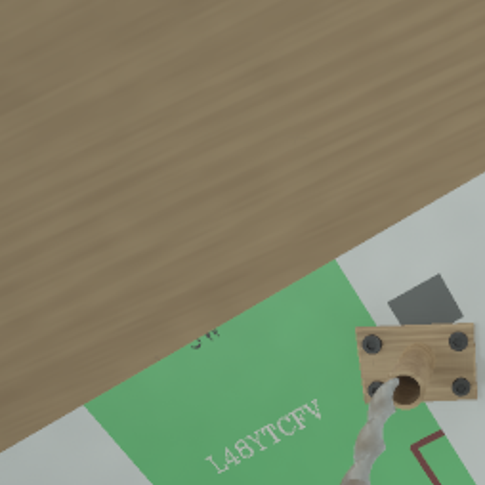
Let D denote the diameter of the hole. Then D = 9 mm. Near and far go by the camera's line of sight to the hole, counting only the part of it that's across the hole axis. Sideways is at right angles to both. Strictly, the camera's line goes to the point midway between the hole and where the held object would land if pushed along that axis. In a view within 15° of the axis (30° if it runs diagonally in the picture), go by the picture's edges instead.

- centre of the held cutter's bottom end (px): (389, 386)
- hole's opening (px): (404, 390)
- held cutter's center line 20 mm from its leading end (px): (377, 425)
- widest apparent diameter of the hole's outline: 32 px
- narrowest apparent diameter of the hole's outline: 30 px
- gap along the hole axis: 6.5 mm
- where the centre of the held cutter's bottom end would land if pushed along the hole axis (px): (393, 379)
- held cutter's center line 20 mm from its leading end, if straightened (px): (374, 413)

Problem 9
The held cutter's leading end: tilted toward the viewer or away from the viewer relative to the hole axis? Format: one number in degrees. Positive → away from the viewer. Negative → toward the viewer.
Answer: -7

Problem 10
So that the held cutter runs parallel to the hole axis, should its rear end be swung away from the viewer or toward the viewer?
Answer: toward

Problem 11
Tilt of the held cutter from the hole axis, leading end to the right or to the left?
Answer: left
